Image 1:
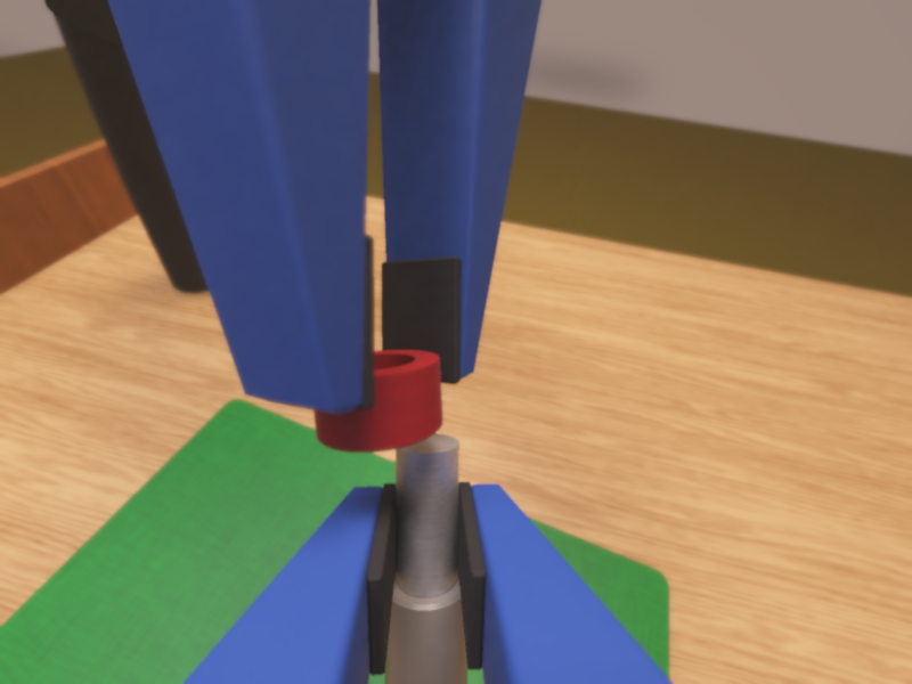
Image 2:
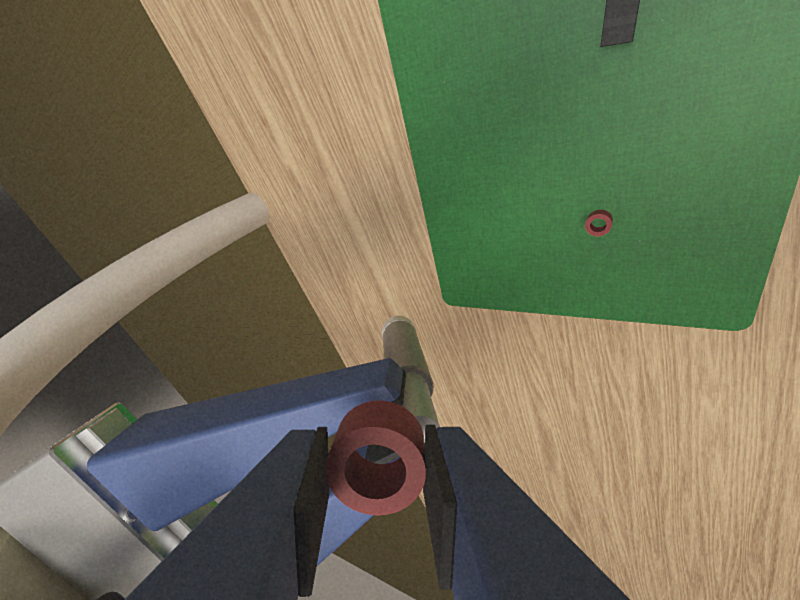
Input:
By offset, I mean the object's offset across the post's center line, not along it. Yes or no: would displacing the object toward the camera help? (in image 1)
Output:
No

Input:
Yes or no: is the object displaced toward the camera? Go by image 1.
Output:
Yes

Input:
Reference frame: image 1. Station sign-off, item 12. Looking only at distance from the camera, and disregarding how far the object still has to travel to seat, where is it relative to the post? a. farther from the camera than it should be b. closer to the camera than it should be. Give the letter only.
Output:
b

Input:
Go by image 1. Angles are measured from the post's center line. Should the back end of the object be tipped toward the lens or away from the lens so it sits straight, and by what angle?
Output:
Away from the lens, 4°

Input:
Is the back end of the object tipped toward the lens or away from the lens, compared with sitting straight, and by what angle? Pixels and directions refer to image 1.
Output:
Toward the lens, 4°

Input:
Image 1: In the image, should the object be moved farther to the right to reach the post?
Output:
Yes

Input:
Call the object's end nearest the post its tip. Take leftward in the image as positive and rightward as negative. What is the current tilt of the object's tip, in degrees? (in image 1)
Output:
-4°
